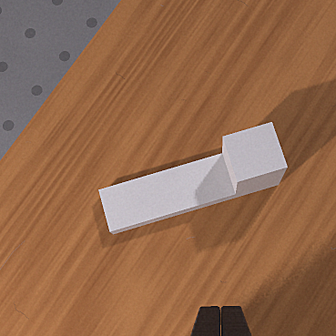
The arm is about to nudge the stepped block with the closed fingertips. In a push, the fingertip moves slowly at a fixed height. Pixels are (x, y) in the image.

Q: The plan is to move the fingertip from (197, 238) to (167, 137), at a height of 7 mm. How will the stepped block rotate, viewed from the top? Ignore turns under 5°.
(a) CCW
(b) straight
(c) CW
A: c
